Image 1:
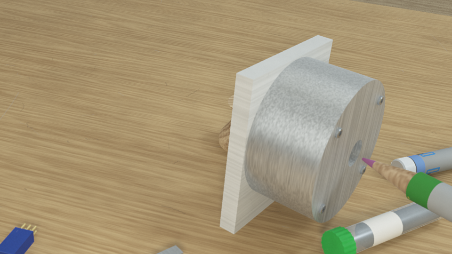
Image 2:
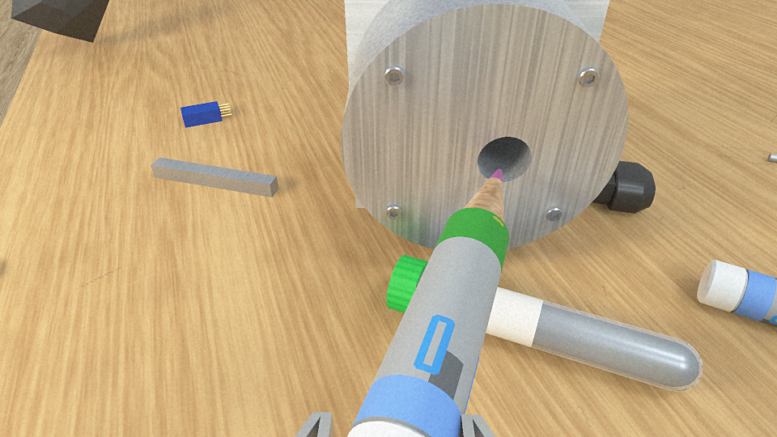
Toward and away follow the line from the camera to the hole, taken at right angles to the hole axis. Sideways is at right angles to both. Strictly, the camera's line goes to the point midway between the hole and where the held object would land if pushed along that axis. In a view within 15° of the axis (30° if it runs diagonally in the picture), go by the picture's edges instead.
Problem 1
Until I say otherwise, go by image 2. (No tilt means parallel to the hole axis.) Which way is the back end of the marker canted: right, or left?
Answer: It's canted left.
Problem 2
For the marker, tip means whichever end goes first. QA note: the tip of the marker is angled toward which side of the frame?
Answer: Right
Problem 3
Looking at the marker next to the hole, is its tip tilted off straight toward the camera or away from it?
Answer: Its tip is tilted off away from the camera.
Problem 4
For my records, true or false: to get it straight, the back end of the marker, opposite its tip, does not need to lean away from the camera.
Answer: False
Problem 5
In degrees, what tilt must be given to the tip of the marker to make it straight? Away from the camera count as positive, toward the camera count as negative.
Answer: -12.2°
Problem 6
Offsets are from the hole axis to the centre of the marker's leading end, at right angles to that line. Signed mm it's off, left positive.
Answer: 2.5 mm
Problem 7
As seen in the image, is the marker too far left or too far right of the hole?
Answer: Too far left
